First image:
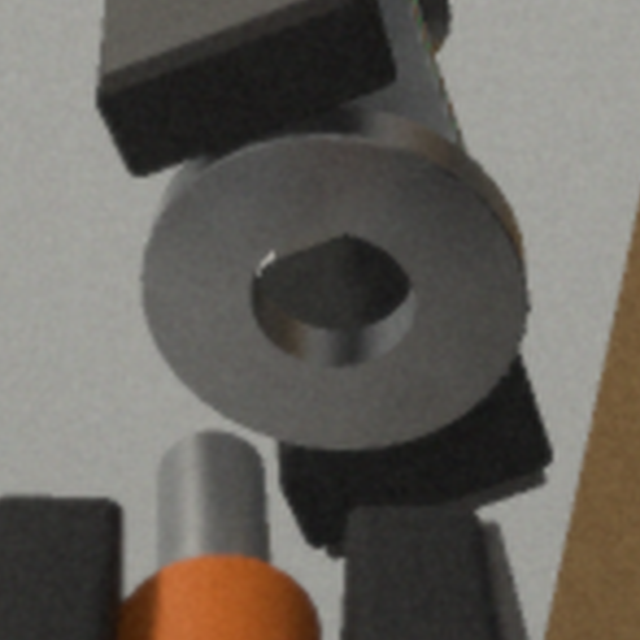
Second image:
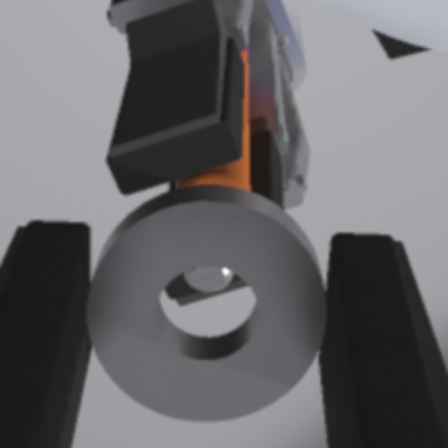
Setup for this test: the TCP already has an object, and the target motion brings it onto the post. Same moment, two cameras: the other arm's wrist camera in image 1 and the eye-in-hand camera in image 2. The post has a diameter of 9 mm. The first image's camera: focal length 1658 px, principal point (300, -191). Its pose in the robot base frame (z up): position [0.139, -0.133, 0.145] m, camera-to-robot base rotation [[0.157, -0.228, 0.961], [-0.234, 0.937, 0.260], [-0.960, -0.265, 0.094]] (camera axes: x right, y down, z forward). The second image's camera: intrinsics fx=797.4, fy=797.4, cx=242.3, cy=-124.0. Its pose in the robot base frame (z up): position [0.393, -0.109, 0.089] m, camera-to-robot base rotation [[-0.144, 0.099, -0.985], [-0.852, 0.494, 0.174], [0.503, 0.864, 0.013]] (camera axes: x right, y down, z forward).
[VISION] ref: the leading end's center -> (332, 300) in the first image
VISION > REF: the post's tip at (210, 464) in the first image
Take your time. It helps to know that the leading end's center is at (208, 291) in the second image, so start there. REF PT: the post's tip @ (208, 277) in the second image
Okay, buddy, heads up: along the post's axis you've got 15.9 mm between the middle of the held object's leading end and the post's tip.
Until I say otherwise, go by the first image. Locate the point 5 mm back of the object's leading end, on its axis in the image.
(335, 267)

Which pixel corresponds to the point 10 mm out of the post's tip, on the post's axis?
(208, 388)

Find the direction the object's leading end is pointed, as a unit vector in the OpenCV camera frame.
[-0.08, 0.37, -0.92]

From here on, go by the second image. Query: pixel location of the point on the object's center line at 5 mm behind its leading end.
(207, 313)

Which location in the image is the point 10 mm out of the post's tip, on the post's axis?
(206, 323)

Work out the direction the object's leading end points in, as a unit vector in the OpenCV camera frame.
[-0.02, -0.13, 0.99]

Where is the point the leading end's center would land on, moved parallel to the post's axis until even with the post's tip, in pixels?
(211, 220)

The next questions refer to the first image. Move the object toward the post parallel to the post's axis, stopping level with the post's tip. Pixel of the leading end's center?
(349, 412)

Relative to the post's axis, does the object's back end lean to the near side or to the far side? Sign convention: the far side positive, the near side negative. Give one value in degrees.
-3

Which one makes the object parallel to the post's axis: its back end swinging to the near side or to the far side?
far side

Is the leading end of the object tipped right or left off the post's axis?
left

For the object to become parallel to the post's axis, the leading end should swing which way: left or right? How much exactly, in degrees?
9° right

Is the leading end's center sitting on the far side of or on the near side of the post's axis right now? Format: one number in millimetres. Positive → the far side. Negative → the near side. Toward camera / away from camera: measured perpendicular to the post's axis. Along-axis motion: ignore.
-3.7
